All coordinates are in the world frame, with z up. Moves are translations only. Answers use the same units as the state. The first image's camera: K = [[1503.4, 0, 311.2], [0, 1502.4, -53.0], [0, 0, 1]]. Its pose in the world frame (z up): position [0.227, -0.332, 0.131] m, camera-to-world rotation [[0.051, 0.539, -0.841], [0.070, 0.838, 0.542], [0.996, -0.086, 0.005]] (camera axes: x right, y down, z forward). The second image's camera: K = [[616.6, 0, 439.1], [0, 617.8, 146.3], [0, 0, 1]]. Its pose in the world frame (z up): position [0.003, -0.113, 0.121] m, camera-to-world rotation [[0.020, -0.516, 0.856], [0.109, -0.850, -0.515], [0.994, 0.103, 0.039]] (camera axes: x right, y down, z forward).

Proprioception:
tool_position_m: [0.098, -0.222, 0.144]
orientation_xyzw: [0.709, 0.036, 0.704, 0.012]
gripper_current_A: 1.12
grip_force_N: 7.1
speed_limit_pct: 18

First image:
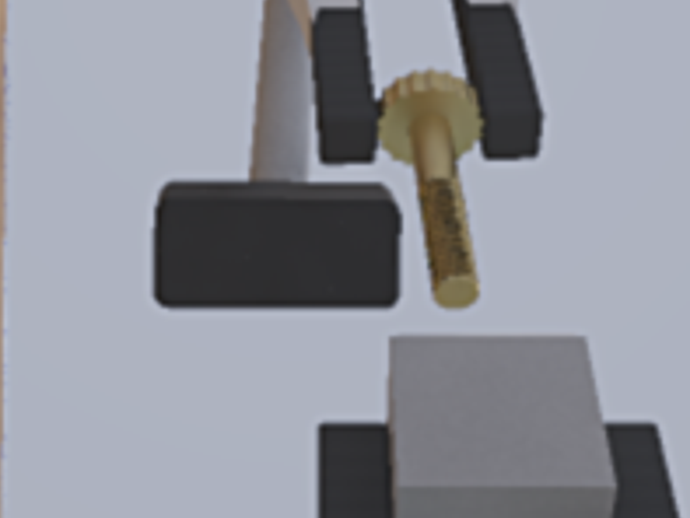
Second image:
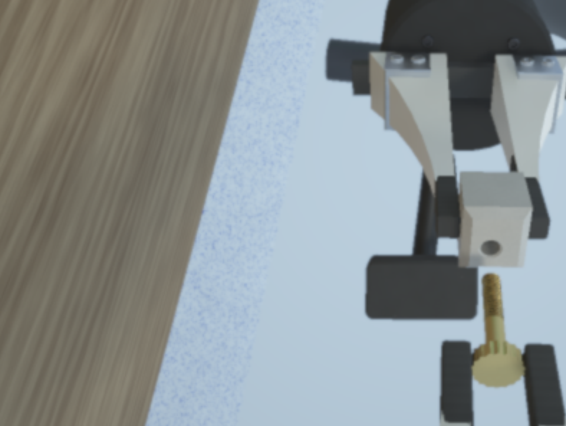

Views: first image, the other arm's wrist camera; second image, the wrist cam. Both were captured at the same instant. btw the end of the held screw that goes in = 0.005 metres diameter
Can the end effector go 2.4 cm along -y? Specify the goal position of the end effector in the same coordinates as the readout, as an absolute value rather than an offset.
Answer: [0.098, -0.246, 0.144]
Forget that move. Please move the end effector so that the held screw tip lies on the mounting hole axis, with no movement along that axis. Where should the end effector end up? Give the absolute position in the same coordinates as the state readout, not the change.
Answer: [0.098, -0.219, 0.144]
